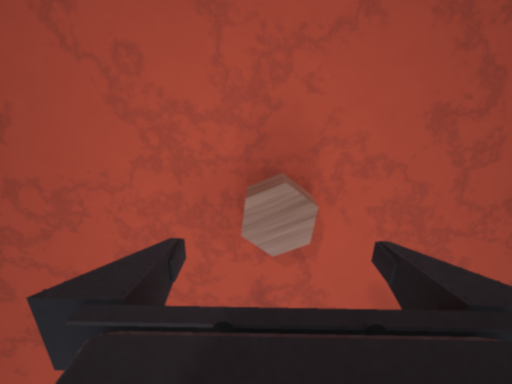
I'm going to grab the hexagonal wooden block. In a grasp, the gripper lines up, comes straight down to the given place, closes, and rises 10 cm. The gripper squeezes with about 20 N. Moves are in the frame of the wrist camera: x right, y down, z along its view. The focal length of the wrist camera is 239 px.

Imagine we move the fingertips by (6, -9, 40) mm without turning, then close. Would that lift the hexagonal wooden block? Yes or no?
No

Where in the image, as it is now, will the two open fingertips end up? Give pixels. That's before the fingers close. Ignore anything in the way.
(215, 217) and (350, 219)

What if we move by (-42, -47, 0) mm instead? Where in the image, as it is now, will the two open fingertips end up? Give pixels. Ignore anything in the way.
(88, 140) and (275, 143)

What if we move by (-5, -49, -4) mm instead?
(169, 133) and (364, 136)
